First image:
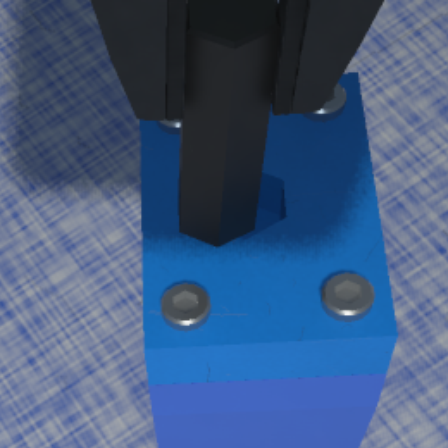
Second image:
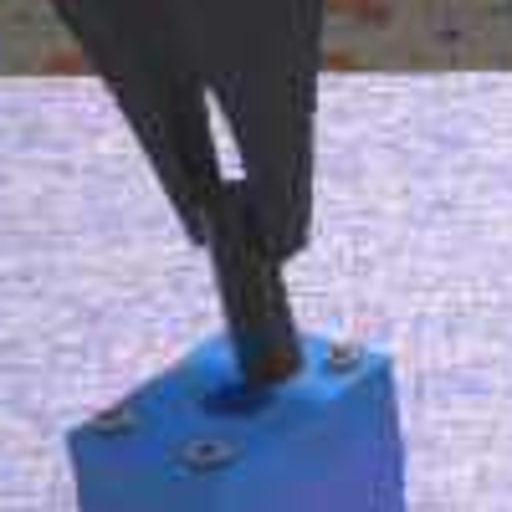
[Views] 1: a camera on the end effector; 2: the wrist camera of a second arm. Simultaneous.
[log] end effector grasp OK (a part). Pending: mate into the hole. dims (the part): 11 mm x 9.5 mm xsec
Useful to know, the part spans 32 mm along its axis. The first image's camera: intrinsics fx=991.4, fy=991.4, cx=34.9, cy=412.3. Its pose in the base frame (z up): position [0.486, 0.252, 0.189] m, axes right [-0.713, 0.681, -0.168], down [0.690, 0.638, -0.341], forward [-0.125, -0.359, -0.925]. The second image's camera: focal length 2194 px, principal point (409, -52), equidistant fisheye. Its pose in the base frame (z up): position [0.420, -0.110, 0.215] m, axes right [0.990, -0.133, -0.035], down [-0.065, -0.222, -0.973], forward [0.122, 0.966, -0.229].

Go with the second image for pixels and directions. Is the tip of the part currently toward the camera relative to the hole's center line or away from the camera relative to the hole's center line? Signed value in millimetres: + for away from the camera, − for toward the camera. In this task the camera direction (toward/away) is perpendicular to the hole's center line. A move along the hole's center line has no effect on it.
1
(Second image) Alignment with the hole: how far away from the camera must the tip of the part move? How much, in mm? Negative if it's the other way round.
-1
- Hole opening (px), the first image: (242, 201)
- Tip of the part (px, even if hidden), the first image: (215, 216)
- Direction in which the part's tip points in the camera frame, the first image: [0.10, 0.50, 0.86]
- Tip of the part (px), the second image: (272, 372)
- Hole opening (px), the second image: (236, 399)
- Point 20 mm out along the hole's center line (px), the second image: (218, 287)
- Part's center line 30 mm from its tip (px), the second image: (230, 203)
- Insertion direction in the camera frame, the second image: [0.11, 0.94, 0.32]
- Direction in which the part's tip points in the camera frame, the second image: [0.18, 0.93, 0.32]
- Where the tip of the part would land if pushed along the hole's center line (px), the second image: (275, 391)
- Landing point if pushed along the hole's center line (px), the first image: (215, 232)
